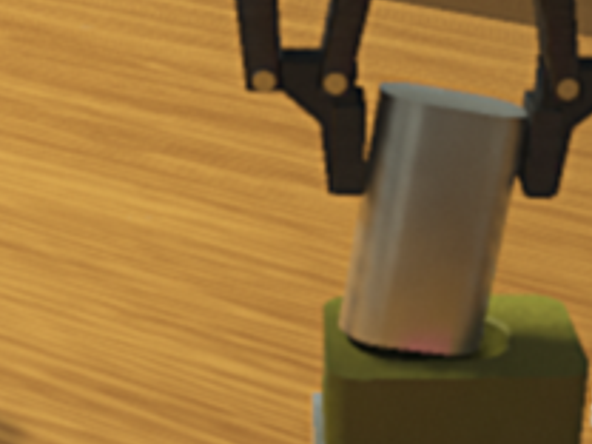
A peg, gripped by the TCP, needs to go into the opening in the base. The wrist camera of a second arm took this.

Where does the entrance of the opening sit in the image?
(430, 334)

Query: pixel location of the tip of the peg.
(410, 333)

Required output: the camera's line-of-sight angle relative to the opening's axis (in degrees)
63

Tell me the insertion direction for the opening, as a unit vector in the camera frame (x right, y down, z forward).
[-0.07, 0.89, 0.44]

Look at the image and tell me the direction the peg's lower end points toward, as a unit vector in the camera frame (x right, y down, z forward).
[-0.20, 0.92, 0.34]

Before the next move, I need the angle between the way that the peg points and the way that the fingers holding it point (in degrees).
12

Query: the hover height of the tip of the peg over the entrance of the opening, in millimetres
3

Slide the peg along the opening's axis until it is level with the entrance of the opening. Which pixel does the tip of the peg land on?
(410, 343)

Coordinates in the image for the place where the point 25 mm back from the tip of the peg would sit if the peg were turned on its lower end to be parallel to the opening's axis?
(414, 237)

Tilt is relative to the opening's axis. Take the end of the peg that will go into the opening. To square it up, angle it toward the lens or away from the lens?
Away from the lens

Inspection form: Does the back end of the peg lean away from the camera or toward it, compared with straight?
The back end leans 5° away from the camera.

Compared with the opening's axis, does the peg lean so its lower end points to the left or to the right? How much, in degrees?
8° left

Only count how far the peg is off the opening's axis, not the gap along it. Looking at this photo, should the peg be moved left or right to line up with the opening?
It should be moved right.

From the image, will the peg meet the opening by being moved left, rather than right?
No

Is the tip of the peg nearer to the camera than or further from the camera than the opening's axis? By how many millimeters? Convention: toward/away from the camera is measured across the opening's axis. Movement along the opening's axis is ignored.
5 mm nearer
